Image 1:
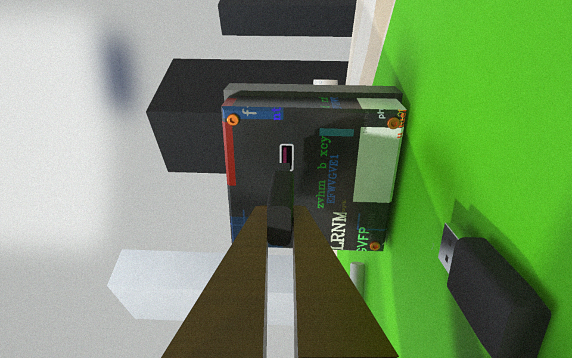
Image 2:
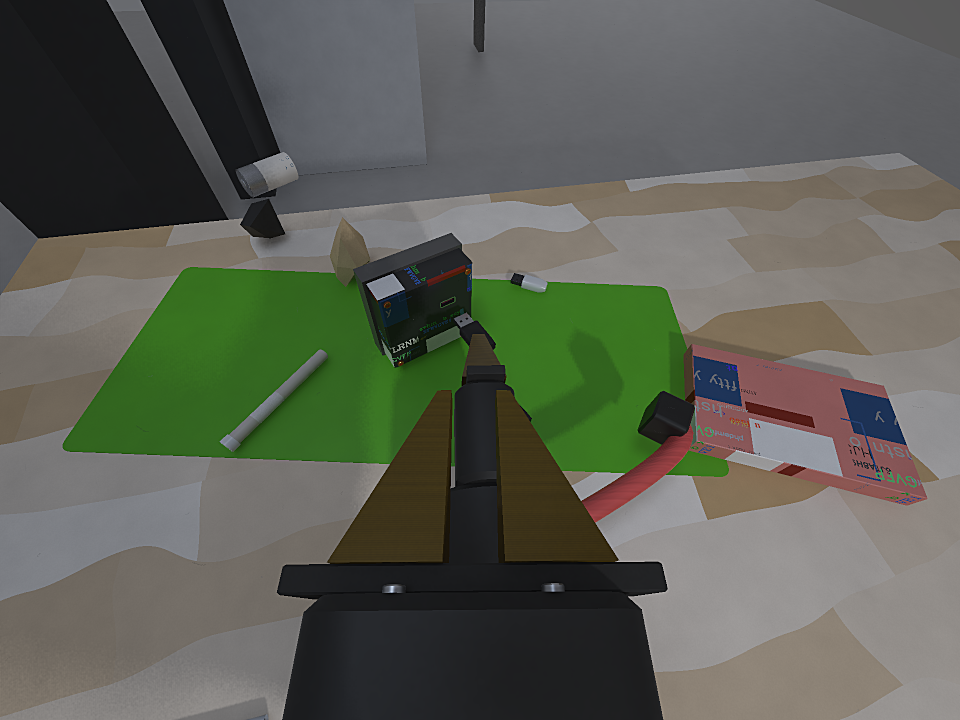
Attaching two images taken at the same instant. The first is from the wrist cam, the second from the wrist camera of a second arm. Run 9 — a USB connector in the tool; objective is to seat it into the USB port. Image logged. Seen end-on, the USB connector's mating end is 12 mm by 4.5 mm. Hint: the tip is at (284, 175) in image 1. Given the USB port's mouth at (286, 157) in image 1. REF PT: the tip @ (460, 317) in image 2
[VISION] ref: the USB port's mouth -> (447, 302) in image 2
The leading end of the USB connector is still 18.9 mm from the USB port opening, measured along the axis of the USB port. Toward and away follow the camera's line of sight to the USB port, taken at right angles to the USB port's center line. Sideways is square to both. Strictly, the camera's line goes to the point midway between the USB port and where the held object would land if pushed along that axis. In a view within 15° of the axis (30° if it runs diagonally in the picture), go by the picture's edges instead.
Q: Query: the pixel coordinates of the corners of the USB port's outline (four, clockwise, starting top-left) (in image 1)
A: (281, 145), (292, 145), (291, 169), (281, 169)

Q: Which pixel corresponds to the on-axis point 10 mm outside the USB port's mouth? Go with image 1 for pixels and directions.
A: (285, 166)

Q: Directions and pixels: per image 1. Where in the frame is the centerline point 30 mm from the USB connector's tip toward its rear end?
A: (280, 213)

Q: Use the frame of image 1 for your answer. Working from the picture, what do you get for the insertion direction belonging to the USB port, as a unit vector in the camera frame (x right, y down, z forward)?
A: [0.05, -0.45, 0.89]

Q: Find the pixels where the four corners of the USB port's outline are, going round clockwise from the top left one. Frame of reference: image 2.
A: (440, 303), (454, 297), (454, 301), (441, 307)

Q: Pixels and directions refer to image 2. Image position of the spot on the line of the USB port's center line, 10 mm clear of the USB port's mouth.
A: (454, 310)

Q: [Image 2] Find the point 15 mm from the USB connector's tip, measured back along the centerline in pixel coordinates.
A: (470, 329)

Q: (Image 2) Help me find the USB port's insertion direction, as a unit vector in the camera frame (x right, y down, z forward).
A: [-0.55, -0.69, 0.48]

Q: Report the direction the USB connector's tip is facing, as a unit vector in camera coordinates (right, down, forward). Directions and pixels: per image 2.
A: [-0.54, -0.69, 0.48]

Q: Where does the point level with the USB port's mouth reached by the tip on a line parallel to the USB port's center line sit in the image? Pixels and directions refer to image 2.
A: (447, 302)

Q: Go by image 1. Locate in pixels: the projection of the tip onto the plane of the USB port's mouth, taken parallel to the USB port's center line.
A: (286, 157)

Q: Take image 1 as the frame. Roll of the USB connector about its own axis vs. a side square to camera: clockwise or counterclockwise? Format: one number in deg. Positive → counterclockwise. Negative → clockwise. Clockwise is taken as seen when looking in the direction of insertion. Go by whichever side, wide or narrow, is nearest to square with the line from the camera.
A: +5

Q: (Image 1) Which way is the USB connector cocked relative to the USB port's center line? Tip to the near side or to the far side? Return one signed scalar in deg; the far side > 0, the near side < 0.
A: 0
